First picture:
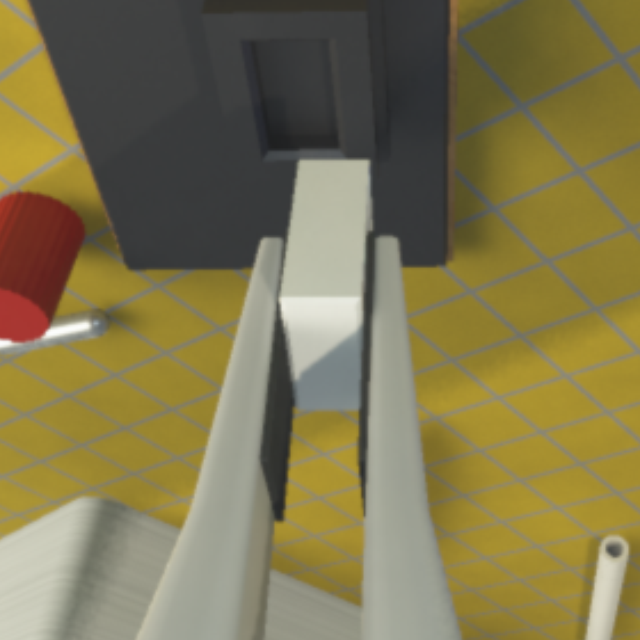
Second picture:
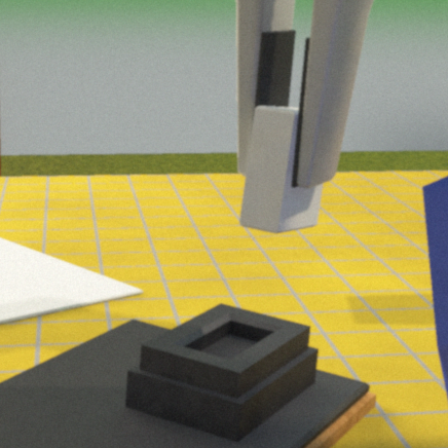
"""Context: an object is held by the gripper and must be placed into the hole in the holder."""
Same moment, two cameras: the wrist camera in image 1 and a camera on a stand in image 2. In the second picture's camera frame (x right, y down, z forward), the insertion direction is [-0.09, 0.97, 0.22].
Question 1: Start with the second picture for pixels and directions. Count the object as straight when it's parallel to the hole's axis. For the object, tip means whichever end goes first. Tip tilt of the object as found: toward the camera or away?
As found, the tip is tilted 6° toward the camera.

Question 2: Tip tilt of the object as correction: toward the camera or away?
As correction, the tip should be tilted 6° away from the camera.

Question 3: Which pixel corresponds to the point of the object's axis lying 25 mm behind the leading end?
(293, 121)

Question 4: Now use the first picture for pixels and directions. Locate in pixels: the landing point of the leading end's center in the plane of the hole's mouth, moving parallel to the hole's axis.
(347, 88)

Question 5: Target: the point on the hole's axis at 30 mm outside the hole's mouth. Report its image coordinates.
(281, 237)

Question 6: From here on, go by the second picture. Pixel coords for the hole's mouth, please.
(229, 335)

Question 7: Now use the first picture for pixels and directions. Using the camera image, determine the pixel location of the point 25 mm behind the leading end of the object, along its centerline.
(327, 343)

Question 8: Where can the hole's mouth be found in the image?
(296, 103)

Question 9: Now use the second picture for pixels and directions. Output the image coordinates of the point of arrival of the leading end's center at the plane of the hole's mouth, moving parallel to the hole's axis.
(267, 340)

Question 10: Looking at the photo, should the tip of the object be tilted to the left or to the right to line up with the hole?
To the right.

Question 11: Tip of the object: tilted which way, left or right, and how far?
3° to the left

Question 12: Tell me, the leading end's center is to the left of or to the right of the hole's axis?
Right

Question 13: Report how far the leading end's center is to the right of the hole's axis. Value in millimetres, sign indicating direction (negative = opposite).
9.3

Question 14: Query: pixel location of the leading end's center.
(278, 226)

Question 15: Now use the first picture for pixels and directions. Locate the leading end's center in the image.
(339, 215)

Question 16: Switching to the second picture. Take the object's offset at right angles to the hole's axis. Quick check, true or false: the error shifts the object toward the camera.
True
